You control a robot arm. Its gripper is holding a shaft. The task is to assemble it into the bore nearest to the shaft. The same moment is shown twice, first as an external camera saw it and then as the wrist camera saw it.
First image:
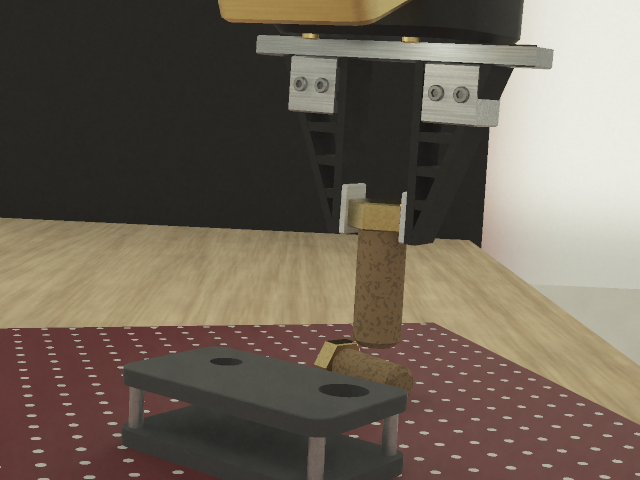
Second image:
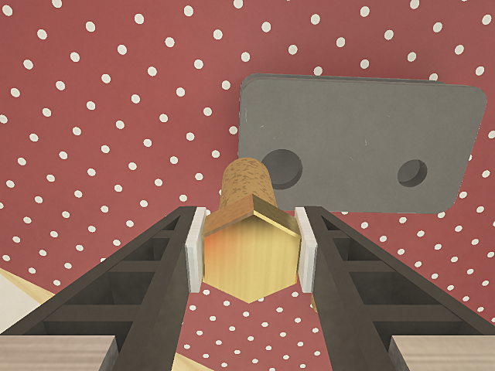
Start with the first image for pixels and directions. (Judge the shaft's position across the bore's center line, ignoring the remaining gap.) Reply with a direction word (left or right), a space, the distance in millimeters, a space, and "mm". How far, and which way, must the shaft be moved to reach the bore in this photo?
left 9.3 mm
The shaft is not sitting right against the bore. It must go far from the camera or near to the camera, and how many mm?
Far from the camera, by 10.7 mm.
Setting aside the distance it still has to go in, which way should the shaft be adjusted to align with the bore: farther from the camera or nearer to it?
Farther
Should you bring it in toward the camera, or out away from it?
Out away from it
